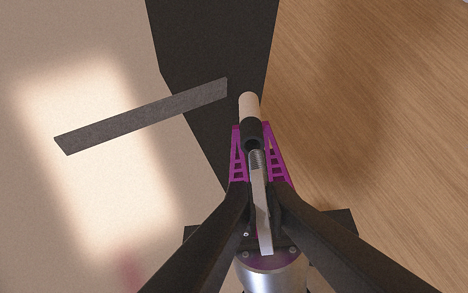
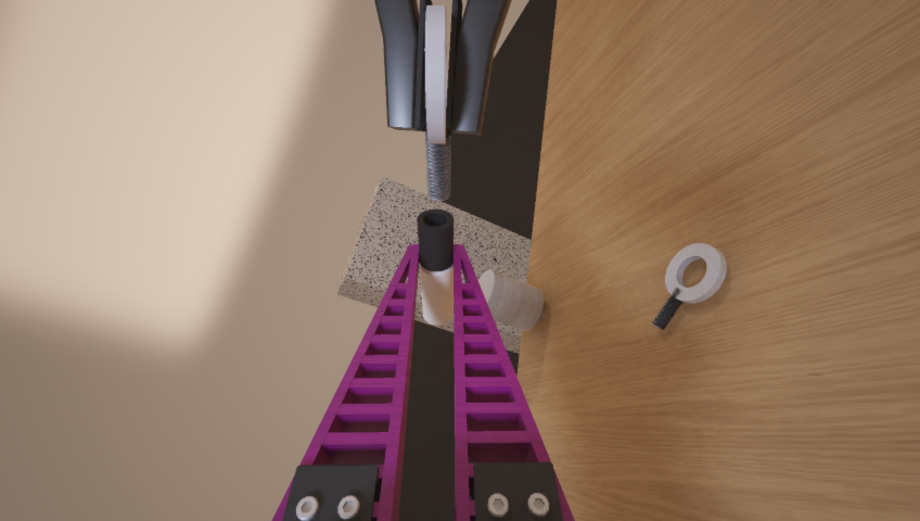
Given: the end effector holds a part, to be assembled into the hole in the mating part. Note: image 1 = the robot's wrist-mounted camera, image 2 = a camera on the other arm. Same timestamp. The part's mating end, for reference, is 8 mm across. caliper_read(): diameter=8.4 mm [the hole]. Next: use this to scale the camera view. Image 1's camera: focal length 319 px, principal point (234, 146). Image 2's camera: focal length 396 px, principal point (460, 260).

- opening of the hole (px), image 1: (252, 145)
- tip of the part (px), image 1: (255, 154)
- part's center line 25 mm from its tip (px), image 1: (259, 190)
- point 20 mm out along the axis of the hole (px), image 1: (254, 171)
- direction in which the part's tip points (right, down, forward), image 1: [-0.02, -0.61, 0.79]
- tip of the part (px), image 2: (438, 195)
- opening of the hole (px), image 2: (435, 219)
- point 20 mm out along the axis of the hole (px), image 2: (433, 165)
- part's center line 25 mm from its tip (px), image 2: (437, 120)
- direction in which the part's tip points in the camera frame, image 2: [-0.02, 0.77, 0.64]
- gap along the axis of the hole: 9 mm
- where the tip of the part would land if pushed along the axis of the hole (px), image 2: (439, 217)
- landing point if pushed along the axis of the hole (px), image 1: (254, 144)
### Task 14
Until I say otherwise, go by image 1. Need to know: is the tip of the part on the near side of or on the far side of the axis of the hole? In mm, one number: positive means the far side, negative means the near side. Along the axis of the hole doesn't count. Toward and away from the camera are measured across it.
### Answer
-1
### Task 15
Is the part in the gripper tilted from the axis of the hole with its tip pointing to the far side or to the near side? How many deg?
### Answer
0 degrees
